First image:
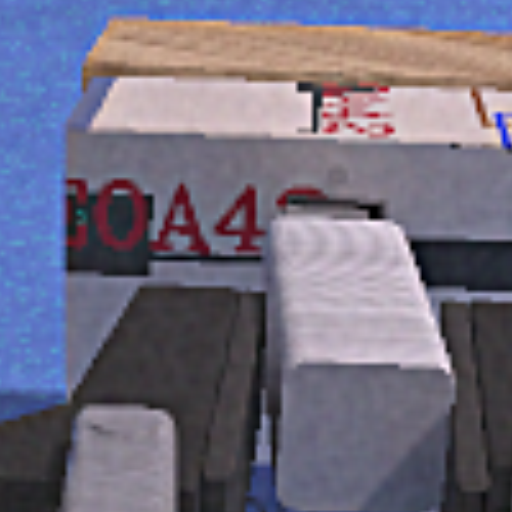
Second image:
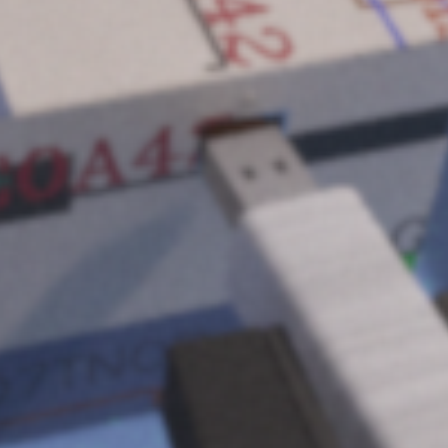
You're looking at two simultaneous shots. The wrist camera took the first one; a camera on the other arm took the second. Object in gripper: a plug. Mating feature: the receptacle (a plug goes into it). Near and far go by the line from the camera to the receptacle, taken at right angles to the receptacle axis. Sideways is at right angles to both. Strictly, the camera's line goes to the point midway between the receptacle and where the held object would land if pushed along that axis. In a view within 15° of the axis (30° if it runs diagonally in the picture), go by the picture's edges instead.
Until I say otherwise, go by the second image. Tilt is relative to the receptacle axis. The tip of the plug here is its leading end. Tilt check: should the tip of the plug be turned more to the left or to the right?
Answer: right

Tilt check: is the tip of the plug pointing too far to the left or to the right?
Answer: left

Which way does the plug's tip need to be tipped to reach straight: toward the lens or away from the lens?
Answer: Away from the lens, by 1.8°.

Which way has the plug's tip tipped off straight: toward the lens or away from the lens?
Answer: Toward the lens, by 1.8°.

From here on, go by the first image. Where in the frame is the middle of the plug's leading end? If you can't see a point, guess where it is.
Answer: (323, 241)

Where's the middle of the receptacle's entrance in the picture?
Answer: (335, 241)

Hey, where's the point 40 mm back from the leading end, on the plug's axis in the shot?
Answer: (355, 395)

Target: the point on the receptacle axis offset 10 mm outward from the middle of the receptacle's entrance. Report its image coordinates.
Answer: (334, 272)

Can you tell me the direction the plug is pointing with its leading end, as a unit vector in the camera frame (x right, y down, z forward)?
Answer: [0.01, -0.31, 0.95]

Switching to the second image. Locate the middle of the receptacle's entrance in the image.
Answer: (241, 148)

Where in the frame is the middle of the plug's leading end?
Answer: (236, 158)

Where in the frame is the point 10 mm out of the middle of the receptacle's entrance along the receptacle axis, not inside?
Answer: (275, 215)

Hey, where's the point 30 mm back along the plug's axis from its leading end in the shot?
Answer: (371, 372)

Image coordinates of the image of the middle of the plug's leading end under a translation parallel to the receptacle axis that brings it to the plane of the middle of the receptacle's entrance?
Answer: (230, 147)

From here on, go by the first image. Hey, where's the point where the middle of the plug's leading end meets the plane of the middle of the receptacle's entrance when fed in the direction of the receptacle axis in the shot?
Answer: (323, 236)

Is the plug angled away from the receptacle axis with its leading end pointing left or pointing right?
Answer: Left

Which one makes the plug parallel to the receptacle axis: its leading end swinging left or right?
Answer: Right
